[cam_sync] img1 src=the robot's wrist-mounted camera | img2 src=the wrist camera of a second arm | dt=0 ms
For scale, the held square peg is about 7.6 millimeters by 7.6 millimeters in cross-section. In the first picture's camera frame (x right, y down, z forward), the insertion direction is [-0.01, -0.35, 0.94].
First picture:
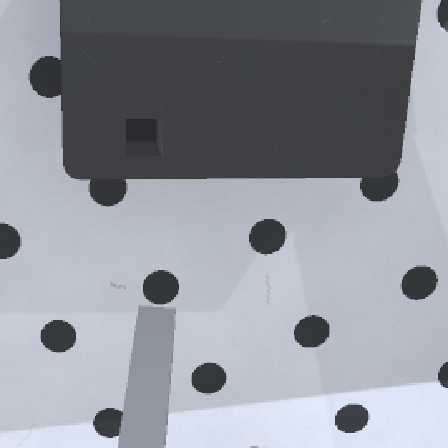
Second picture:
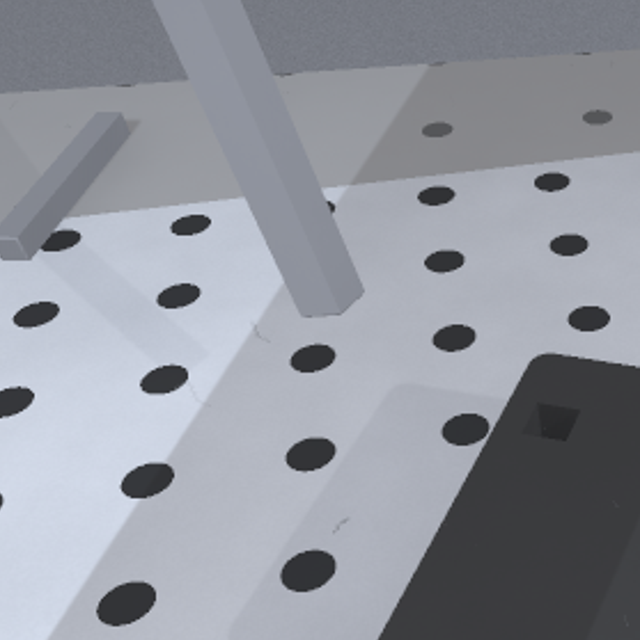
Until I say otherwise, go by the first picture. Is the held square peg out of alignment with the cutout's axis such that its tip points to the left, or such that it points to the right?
Right
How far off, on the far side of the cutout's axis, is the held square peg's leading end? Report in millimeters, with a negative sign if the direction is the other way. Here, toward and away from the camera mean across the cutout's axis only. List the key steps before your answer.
The first picture: tip at [156, 319], cutout at [144, 138]
The second picture: tip at [334, 306], cutout at [551, 421]
Let g be the gap along the axis, d the offset away from the first picture's camera, and s the offset to the right in the first picture
s ≈ -6.5 mm
In the first picture it looks 36.1 mm out along the axis: 0.2 g + 0.97 d + 0.09 s = 36.1
In the second picture it looks 23.0 mm out along the axis: 0.73 g + 0.12 d - 0.67 s = 23.0
Solving: g = 20.0 mm, d = 33.7 mm
Answer: +33.7
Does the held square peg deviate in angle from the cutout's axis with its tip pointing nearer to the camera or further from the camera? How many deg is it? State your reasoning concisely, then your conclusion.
Tip at [156, 319]
30 mm back along its center line: [144, 426]
If it were straight, that would be at [171, 392]
The difference has a component of 31.3 px further from the camera
At about 5.01 px/mm, that's 31.3 / 5.01 = 6.2 mm
Its tail end leans asin(6.2 / 30) = 12° that way, so its tip points nearer to the camera
Answer: Nearer, 12°
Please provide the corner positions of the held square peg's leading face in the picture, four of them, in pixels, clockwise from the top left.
[141, 306], [173, 308], [172, 333], [140, 330]
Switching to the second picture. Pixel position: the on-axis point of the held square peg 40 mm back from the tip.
[221, 55]
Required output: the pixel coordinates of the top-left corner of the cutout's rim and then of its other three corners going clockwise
[537, 402], [581, 409], [566, 441], [521, 433]
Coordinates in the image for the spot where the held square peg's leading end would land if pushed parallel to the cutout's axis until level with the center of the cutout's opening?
[362, 397]
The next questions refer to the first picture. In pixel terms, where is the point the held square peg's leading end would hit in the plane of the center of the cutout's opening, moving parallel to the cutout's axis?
[149, 284]
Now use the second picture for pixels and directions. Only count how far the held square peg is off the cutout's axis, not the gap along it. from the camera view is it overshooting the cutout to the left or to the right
to the left
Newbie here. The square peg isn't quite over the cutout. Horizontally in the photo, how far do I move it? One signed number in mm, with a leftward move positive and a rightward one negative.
-30.2 mm
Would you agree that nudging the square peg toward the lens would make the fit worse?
No
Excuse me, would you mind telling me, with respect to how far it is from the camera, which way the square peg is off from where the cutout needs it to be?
Too far from the camera
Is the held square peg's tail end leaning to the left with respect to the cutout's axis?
Yes
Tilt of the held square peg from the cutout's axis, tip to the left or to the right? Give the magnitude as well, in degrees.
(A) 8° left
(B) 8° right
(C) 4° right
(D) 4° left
B
